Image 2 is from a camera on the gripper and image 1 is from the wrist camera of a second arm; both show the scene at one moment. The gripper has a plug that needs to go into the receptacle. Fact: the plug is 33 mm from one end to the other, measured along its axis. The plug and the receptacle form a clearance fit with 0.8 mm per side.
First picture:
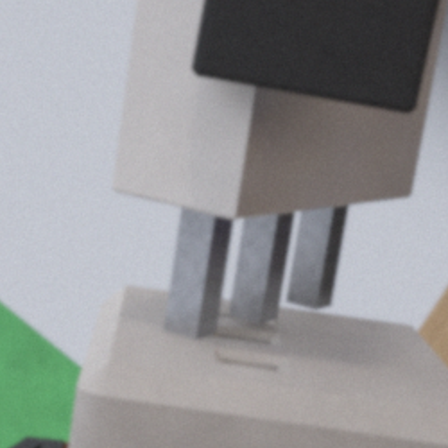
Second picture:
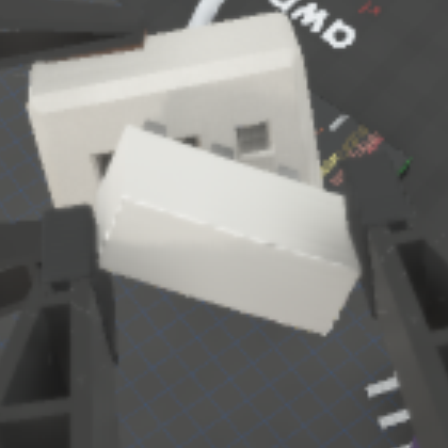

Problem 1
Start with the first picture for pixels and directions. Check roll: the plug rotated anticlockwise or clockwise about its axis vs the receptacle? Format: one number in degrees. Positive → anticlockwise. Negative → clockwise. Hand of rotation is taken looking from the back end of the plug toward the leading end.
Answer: -32
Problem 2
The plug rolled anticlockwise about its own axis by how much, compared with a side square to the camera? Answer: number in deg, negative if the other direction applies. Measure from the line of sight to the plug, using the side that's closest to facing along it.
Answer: -28
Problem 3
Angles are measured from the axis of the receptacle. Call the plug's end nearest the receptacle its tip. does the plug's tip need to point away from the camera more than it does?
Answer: no
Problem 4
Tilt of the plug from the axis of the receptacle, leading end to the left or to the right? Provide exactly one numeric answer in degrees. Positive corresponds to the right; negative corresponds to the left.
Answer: 0
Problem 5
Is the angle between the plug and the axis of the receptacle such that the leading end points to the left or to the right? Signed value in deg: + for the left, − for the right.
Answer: 0
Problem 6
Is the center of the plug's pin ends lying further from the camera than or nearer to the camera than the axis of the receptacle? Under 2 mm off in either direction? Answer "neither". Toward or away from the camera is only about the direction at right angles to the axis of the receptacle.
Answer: further
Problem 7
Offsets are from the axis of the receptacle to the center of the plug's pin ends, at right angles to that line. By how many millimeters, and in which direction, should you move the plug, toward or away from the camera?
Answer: 5.9 mm toward the camera
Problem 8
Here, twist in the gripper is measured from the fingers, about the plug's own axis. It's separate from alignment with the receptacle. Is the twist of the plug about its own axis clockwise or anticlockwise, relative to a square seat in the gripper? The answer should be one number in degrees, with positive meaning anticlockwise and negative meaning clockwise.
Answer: -31
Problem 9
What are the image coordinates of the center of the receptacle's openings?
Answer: [246, 335]
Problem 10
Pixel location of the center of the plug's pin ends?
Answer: [252, 317]
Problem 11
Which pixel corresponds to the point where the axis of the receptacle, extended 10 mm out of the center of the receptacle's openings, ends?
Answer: [262, 232]
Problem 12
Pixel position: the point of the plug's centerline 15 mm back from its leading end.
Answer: [277, 168]
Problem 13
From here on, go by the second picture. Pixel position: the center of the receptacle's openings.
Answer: [183, 154]
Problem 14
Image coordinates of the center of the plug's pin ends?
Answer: [219, 154]
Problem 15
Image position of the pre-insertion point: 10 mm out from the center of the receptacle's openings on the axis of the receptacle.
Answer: [187, 185]
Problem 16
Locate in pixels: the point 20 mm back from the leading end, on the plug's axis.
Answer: [224, 220]
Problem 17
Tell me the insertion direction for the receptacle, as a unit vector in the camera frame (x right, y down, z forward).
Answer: [-0.16, -0.34, 0.93]
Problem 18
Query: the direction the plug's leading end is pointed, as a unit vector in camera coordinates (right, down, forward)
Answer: [-0.11, -0.35, 0.93]
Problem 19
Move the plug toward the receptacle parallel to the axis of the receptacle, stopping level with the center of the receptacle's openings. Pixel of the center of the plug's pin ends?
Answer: [218, 151]
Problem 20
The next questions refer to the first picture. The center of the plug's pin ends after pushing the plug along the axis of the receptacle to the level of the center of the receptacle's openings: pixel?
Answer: [251, 325]
